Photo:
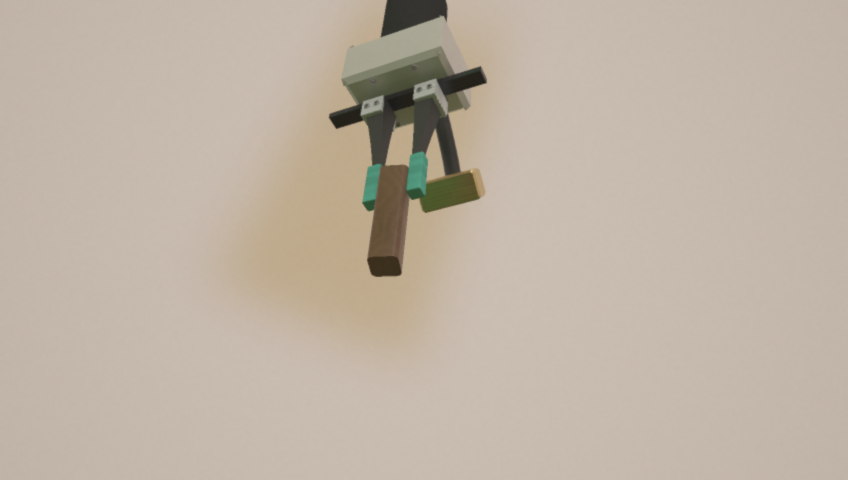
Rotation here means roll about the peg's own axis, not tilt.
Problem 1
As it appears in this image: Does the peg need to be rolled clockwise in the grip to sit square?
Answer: No
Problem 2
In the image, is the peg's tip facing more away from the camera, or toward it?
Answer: Toward
